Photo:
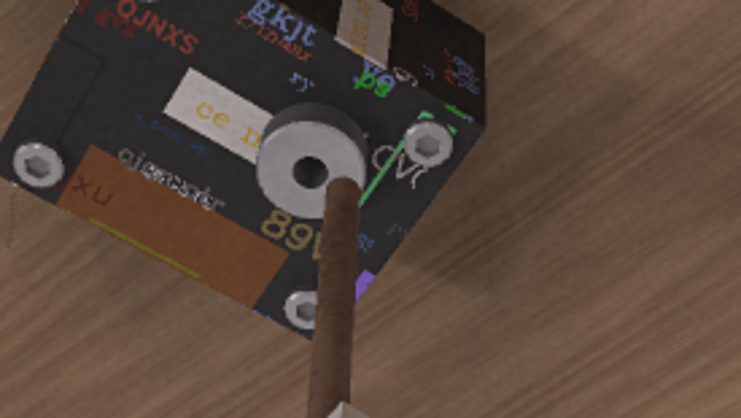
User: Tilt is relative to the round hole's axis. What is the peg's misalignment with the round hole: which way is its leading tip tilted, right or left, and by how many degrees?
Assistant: Left, 2 degrees
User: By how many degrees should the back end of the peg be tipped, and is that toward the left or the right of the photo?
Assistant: 2°, toward the left.
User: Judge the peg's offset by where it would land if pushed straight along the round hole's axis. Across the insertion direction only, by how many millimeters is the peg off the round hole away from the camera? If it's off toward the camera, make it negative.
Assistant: -8.9 mm
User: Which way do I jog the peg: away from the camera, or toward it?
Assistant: away
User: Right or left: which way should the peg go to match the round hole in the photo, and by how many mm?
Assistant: Left, 4.3 mm
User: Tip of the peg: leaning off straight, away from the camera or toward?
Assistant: Toward
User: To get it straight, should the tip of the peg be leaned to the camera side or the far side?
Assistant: Lean it 3° to the far side.
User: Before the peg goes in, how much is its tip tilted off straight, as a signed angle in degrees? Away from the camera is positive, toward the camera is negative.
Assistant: -3°
